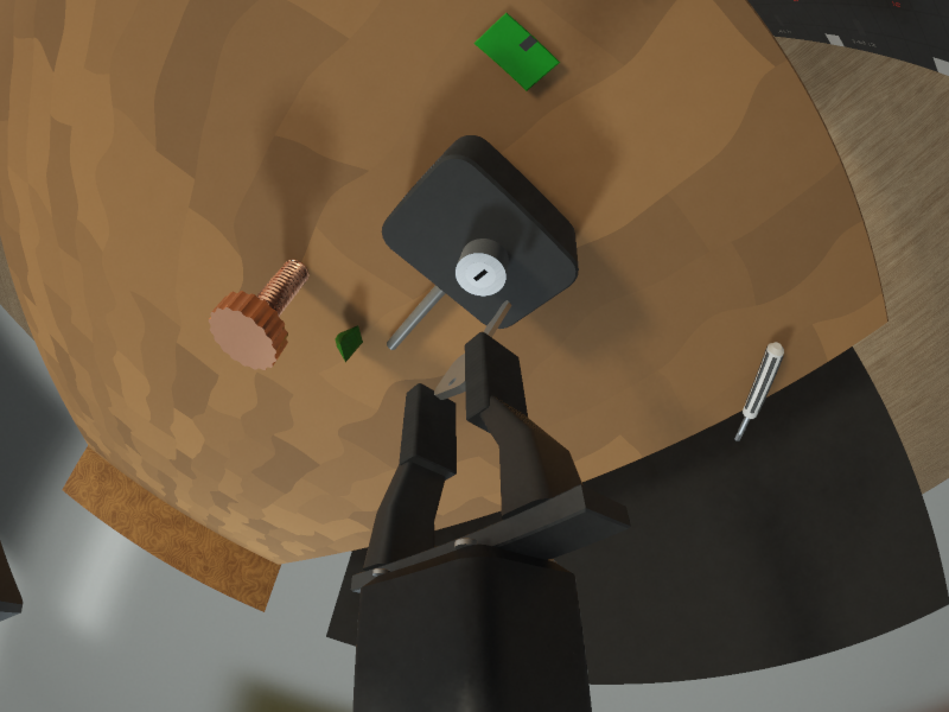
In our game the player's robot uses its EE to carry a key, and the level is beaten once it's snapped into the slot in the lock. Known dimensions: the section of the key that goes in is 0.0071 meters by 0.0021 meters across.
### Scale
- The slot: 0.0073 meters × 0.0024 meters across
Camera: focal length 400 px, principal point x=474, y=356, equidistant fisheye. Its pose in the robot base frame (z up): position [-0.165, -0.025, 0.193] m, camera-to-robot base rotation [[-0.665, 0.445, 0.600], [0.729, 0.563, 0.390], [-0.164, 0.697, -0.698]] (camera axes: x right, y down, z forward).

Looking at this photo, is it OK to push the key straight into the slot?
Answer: No. Swing the key's rear end 15.1 degrees to the right and 4.8 degrees toward the viewer, pivoting on its leading end. Move the key 14.0 mm to the left and 10.2 mm toward the viewer. Then push it straight in.
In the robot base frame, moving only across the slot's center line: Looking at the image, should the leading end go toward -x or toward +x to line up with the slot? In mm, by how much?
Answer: -x, 0.6 mm
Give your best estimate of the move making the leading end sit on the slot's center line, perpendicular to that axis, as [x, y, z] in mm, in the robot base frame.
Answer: [-0.6, -17.3, 0.0]
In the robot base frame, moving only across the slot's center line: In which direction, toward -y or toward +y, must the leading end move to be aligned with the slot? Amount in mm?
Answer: -y, 17.3 mm
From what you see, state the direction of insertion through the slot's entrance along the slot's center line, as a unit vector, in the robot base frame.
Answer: [0.00, 0.00, -1.00]
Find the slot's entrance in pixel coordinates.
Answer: x=480, y=275
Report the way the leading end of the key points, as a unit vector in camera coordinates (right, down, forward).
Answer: [0.42, -0.67, 0.61]
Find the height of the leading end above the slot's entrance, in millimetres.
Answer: 1.5 mm
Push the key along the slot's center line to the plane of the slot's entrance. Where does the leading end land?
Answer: x=507, y=300
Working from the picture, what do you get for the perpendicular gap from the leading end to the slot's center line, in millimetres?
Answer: 17.3 mm
